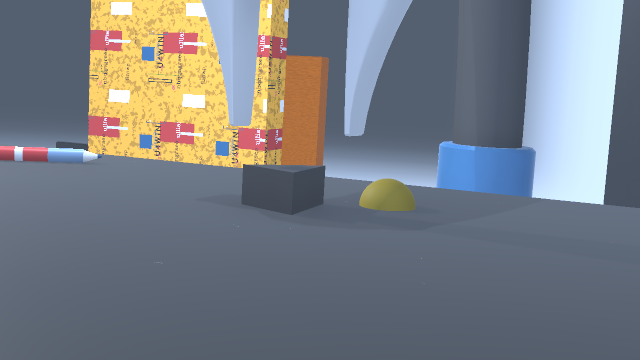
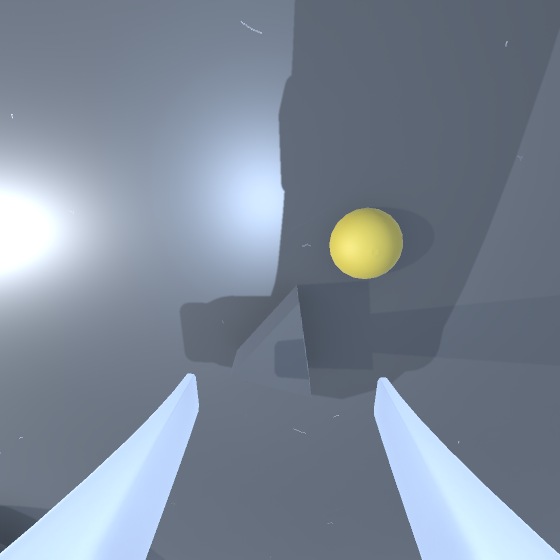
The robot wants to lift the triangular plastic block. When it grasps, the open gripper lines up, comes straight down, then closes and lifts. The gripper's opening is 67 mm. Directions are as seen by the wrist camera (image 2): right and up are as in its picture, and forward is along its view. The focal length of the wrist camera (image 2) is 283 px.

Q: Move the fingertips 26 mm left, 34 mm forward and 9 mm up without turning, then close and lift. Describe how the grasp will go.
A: A finger hits the triangular plastic block on the way in.

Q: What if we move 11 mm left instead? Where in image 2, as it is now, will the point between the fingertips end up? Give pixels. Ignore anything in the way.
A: (255, 393)
